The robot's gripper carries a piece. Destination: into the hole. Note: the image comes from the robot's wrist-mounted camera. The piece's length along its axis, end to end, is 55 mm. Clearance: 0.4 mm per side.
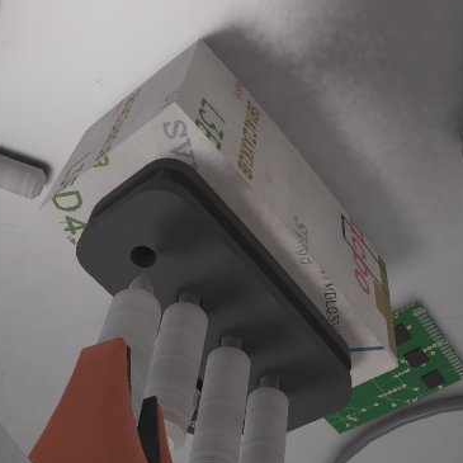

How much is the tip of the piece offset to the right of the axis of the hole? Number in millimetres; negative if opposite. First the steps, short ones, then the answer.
Tip at x=146, y=272, hole at x=143, y=256
Gap along the axis ≈ 6.4 mm
Pushed straight in, it lands at x=151, y=256
Its miss has a component of 7.4 px to the right
Scale that way ≈ 4.24 px/mm
Offset = 7.4 / 4.24 = 1.7 mm
Answer: 1.7
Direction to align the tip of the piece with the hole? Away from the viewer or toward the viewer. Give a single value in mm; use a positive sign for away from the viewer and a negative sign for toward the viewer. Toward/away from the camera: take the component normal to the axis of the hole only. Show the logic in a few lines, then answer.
Tip at x=146, y=272, hole at x=143, y=256
Gap along the axis ≈ 6.4 mm
Pushed straight in, it lands at x=151, y=256
Its miss has a component of 2.7 px toward the viewer
Scale that way ≈ 3.37 px/mm
Offset = 2.7 / 3.37 = 0.8 mm
Answer: 0.8
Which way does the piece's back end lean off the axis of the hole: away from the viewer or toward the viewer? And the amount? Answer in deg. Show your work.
If it were straight, the piece would be seen about 38° from end-on
It's seen about 29° from end-on
Its back end leans 38 - 29 = 9° toward the viewer, so its tip points away from the viewer
Answer: 9° toward
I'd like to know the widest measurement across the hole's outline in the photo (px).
27
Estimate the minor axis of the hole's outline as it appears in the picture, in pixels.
21
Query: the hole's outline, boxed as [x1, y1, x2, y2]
[130, 245, 156, 267]
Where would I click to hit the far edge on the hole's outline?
x=140, y=266
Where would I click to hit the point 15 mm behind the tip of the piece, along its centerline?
x=136, y=305
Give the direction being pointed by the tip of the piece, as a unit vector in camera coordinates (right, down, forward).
[0.16, -0.57, 0.81]
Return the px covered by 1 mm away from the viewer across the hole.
3.4
